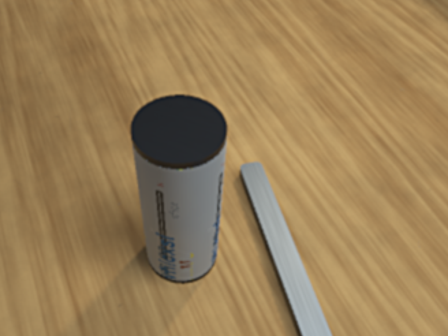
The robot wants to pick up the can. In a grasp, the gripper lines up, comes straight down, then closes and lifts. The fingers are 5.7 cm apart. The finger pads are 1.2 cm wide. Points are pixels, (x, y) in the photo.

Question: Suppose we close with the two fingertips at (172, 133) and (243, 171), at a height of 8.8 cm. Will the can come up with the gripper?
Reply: No
